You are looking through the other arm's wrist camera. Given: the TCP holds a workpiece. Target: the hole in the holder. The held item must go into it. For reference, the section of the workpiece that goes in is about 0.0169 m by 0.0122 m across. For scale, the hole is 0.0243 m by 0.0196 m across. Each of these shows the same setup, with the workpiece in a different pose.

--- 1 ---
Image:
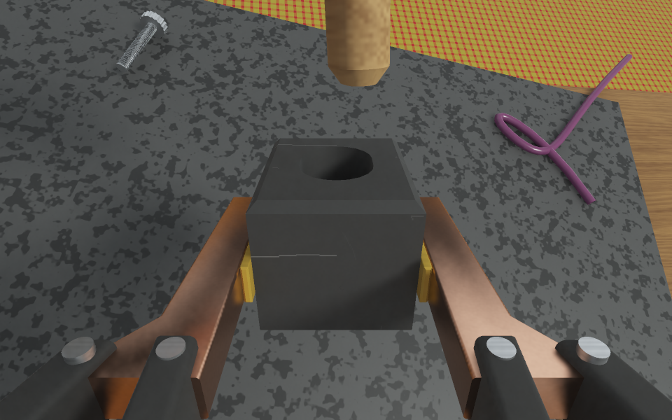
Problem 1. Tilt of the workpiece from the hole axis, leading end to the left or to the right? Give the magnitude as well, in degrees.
3° right
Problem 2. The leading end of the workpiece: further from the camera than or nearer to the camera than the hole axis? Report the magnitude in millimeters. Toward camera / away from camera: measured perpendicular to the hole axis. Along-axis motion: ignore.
2 mm nearer
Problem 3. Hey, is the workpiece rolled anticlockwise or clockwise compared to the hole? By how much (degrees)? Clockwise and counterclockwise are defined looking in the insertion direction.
26° anticlockwise
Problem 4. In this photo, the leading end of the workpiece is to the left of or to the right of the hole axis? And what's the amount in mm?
5 mm right
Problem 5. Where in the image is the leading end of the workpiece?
[358, 83]
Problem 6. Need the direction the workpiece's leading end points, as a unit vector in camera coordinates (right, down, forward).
[0.05, 0.89, 0.44]

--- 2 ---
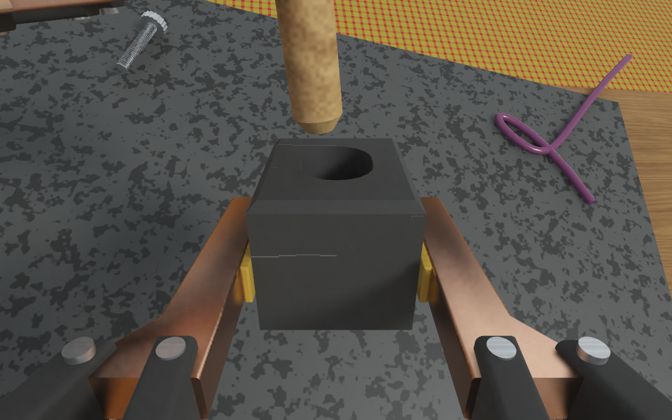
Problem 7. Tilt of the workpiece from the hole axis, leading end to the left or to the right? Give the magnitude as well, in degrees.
5° right
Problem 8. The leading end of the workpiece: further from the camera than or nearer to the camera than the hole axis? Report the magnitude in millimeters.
2 mm nearer
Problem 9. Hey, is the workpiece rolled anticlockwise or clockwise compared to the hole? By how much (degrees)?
0°
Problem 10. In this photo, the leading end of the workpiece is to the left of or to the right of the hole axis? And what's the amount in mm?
4 mm left
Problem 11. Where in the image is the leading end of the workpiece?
[319, 127]
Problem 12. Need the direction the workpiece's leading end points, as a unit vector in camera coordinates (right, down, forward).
[0.09, 0.85, 0.51]

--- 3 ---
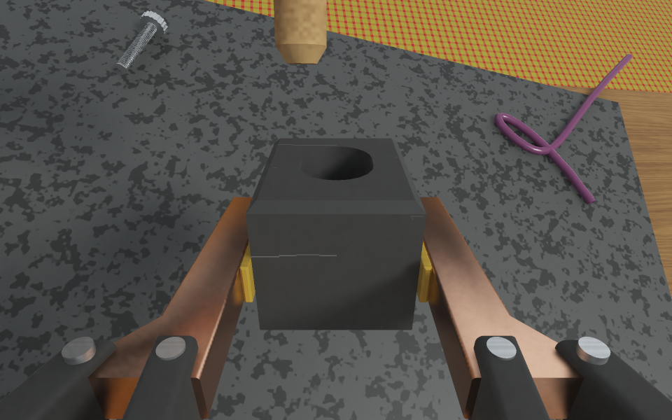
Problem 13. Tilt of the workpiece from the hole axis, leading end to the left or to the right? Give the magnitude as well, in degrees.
1° left
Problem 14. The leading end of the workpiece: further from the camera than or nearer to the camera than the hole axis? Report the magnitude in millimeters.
4 mm further
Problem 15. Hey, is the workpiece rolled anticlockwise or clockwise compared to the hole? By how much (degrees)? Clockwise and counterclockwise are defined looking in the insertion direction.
0°
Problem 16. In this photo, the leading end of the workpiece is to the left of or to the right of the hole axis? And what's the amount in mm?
8 mm left
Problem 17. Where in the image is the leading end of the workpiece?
[301, 63]
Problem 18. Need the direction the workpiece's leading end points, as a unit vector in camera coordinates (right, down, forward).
[-0.01, 0.95, 0.32]

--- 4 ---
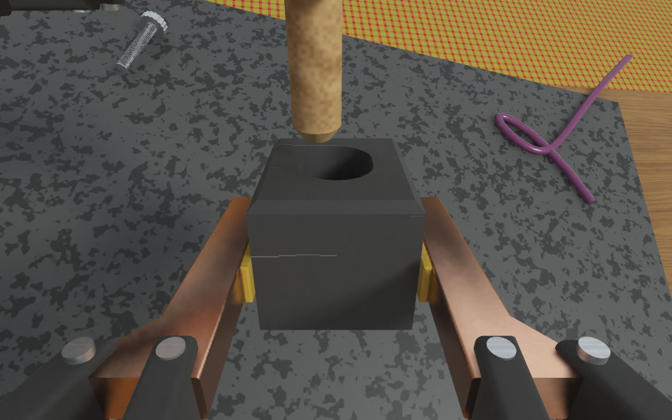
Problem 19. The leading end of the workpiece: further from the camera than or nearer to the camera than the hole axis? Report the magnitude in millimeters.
0 mm
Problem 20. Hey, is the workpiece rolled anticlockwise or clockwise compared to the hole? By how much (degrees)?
1° anticlockwise
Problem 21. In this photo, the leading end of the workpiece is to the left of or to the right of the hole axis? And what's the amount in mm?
5 mm left
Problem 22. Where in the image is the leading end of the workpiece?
[317, 134]
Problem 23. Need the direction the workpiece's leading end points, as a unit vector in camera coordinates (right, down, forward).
[0.00, 0.81, 0.59]

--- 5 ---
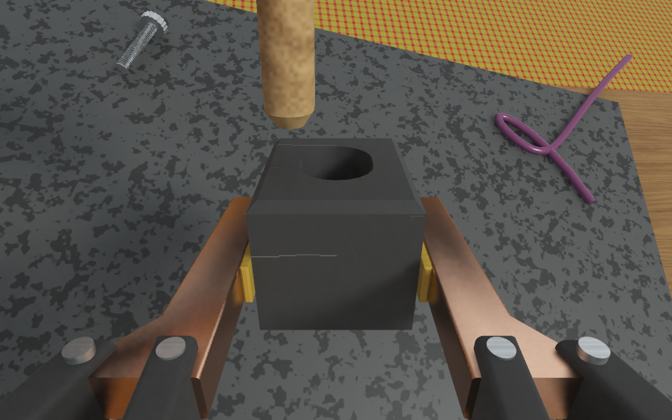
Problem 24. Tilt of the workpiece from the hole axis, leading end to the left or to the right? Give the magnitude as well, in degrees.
1° left
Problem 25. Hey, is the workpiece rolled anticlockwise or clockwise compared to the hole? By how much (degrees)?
0°
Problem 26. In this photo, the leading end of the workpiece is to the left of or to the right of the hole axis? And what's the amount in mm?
12 mm left
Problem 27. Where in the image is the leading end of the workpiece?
[290, 122]
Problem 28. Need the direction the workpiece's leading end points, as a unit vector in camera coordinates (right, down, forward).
[-0.02, 0.86, 0.51]

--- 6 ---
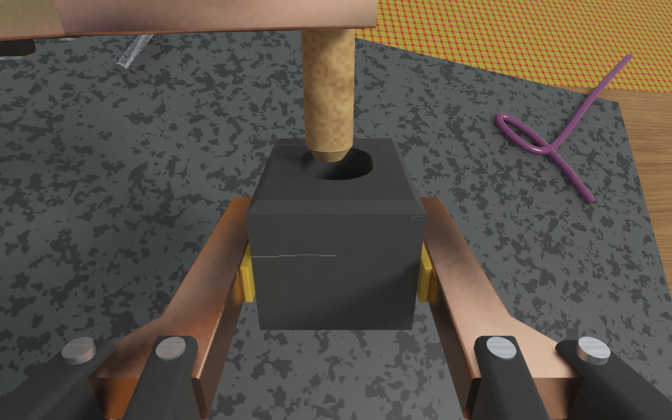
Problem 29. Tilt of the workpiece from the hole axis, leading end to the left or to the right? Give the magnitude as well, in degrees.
0°
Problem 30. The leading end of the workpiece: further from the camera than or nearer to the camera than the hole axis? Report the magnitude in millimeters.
0 mm
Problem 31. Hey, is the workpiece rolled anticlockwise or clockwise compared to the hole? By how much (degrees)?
0°
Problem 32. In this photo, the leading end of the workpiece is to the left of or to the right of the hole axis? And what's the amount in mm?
2 mm left
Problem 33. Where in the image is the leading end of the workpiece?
[329, 155]
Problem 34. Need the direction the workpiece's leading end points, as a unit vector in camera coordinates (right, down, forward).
[0.00, 0.88, 0.48]

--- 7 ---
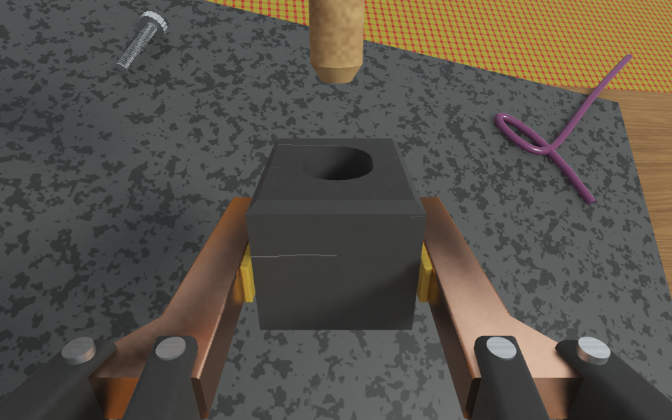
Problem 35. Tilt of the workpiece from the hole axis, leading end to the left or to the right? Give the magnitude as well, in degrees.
0°
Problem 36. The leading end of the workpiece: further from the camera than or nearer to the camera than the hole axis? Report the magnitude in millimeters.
0 mm
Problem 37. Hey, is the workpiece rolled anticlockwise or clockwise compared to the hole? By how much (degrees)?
0°
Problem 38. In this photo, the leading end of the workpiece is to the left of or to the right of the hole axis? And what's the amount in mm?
0 mm
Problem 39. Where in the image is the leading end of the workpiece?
[336, 79]
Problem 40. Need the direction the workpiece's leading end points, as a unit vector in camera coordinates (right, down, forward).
[0.00, 0.88, 0.48]

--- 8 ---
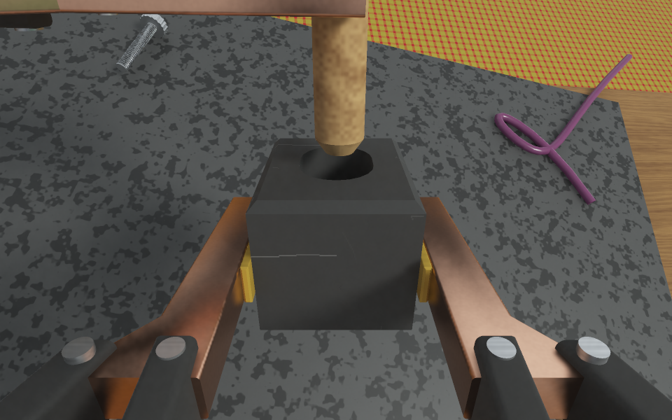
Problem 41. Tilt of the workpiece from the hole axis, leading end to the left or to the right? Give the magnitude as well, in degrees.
0°
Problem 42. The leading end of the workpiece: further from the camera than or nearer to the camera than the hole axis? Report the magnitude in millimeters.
3 mm nearer
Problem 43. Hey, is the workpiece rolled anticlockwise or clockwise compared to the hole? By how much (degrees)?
0°
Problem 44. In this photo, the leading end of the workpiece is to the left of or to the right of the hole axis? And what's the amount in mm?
1 mm right
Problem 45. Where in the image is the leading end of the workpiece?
[339, 149]
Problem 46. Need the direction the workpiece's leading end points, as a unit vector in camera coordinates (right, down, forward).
[0.00, 0.88, 0.48]
